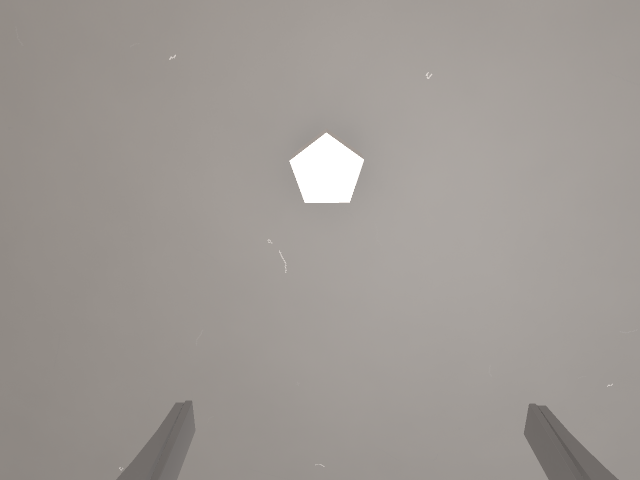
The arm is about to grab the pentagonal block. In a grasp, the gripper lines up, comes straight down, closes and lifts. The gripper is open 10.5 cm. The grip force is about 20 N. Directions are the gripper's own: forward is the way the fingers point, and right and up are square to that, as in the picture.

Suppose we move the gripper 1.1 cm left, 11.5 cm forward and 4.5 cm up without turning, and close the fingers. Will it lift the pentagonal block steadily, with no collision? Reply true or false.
true

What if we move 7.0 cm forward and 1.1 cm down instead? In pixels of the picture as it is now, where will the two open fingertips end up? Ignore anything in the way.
(236, 332) and (462, 333)

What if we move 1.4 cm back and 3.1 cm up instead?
(169, 355) and (563, 358)

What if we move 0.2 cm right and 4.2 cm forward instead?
(227, 343) and (488, 345)

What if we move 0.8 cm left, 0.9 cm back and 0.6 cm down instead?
(161, 452) and (508, 456)

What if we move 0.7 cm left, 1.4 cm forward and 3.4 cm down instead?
(192, 464) and (476, 467)
